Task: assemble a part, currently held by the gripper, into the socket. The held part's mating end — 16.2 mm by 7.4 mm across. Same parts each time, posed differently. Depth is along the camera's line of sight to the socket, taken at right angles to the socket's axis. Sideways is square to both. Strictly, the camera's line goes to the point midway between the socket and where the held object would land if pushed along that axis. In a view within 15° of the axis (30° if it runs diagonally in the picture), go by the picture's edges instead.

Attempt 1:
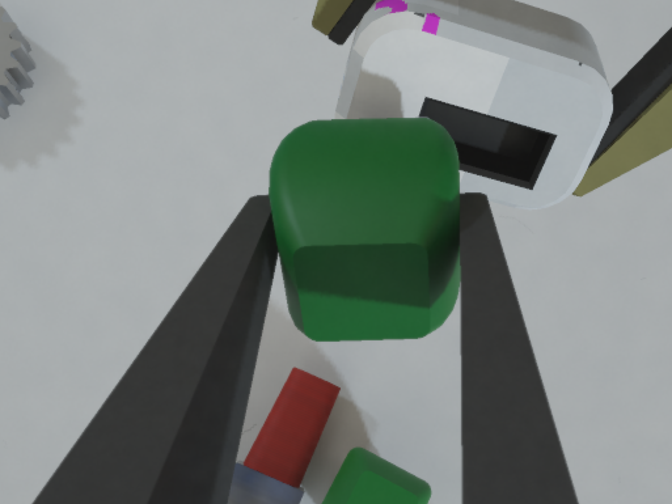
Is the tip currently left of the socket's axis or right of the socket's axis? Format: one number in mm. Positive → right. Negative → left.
-13.3
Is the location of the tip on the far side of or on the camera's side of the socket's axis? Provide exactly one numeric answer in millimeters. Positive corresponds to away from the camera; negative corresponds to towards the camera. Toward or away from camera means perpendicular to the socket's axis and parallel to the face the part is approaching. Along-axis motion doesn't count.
-2.7
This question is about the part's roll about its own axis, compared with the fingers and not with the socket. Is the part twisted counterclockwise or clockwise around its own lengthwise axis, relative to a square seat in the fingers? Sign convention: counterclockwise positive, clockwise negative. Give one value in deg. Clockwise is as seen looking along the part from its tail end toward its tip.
0

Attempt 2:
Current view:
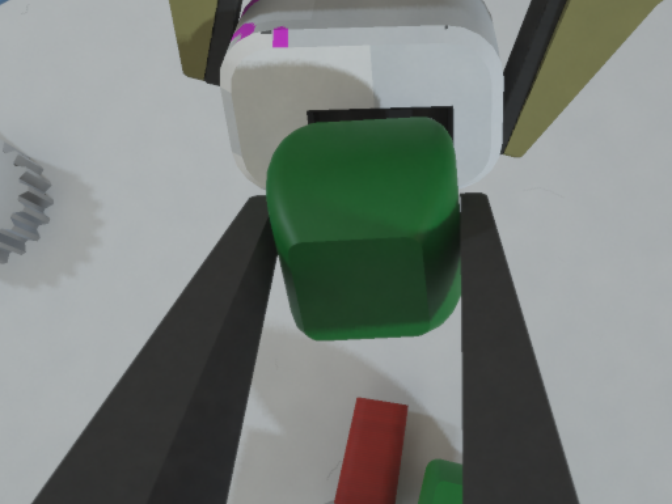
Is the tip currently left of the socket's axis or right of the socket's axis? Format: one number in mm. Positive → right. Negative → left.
-0.1
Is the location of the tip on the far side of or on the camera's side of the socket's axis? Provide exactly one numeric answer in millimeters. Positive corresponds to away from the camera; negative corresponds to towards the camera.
0.0
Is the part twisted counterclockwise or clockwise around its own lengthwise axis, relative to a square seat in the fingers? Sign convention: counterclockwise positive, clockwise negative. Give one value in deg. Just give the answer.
+3

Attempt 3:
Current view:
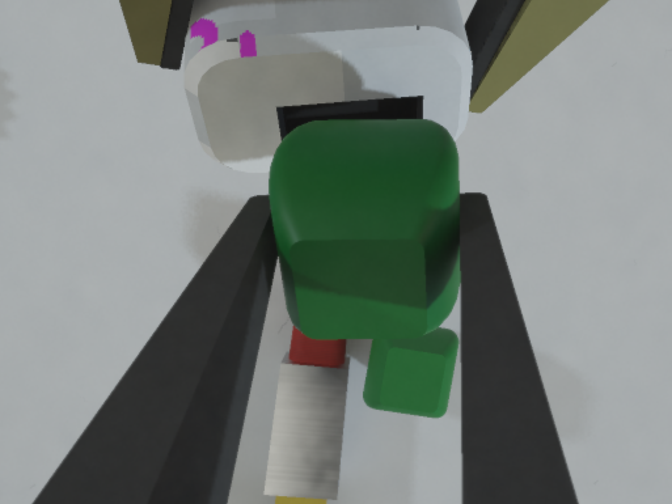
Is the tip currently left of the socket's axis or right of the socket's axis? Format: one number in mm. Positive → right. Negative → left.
+3.4
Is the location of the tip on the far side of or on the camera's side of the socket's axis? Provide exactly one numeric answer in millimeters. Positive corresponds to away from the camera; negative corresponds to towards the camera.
+0.2
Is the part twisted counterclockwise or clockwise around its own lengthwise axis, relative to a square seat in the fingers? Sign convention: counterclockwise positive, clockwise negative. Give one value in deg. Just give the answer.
0

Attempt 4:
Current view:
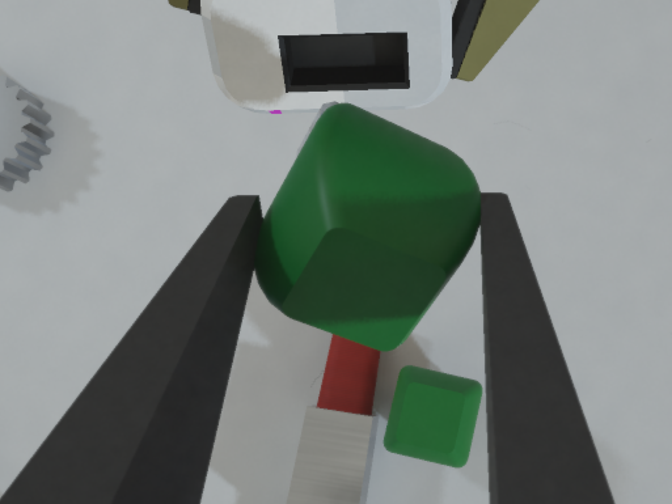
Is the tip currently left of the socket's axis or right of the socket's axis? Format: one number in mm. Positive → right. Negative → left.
+4.2
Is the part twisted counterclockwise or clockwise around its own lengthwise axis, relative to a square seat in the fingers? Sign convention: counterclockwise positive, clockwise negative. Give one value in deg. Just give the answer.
-30

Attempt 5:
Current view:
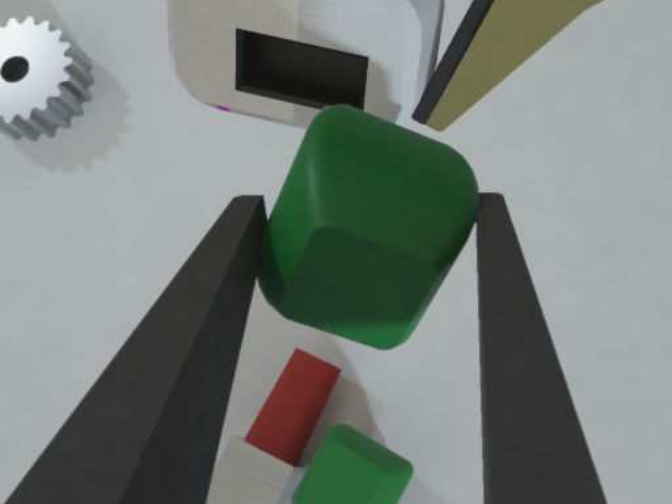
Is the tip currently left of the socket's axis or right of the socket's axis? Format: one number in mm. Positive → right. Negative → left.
+13.1
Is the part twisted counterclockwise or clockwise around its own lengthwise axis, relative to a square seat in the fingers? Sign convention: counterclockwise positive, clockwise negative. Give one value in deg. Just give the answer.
-26

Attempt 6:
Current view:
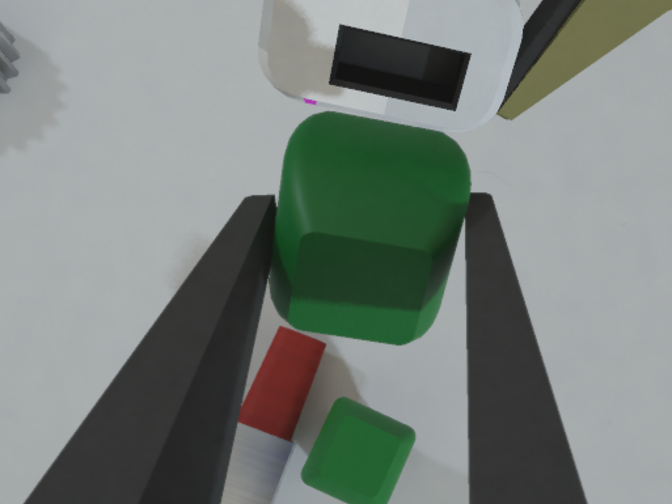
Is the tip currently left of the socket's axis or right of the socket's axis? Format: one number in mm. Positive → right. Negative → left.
-1.3
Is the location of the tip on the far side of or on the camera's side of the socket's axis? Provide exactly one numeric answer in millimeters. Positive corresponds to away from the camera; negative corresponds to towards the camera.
+3.6
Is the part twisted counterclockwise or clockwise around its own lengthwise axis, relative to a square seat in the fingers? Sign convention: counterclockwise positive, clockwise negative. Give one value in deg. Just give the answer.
-13

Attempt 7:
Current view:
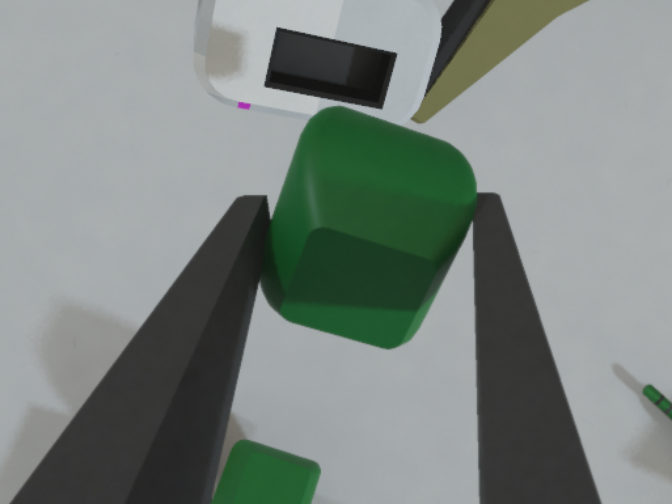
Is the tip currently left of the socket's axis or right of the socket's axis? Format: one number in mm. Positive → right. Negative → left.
+2.1
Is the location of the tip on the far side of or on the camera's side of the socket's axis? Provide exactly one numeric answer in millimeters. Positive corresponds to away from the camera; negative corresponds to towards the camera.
+2.4
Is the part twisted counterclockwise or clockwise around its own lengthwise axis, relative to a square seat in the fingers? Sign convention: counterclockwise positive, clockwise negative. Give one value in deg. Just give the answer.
-22

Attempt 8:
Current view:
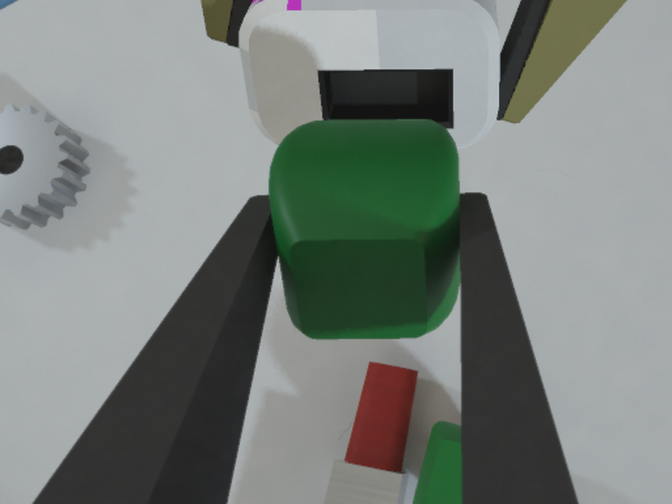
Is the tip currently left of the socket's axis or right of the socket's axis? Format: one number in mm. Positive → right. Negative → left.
0.0
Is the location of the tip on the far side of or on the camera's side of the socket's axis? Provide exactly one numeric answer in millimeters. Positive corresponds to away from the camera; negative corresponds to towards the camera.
0.0
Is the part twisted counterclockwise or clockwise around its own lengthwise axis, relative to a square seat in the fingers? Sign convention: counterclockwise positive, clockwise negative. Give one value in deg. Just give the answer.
0
